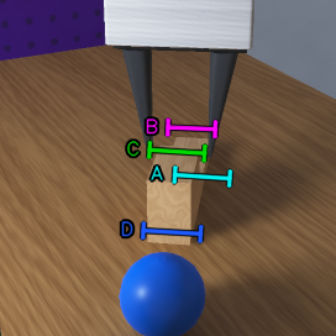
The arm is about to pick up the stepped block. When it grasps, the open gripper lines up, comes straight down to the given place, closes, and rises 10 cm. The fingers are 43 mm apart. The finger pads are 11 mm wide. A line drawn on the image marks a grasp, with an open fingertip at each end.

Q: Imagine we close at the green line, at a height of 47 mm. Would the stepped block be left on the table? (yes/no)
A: no
